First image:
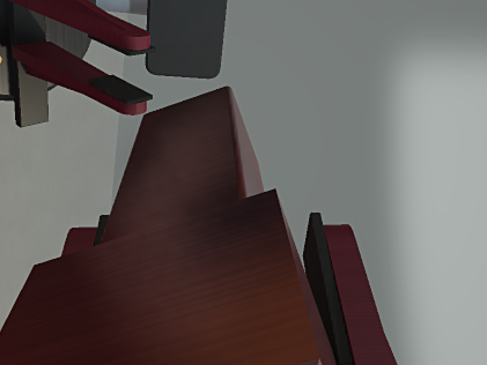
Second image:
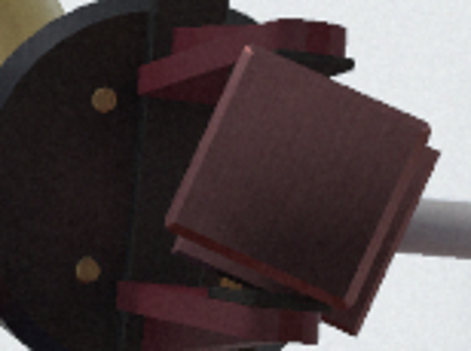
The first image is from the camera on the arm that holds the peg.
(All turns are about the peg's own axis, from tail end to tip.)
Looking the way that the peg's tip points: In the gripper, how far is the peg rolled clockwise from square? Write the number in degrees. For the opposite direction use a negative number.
-19
